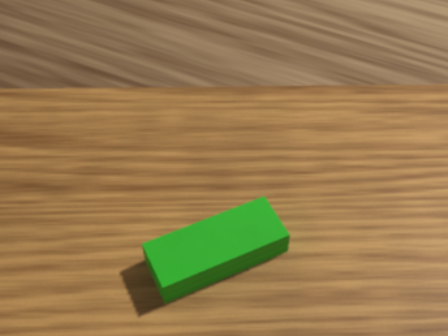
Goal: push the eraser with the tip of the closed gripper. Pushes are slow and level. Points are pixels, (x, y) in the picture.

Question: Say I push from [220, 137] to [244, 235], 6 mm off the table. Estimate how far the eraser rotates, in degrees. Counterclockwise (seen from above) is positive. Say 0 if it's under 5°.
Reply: -38
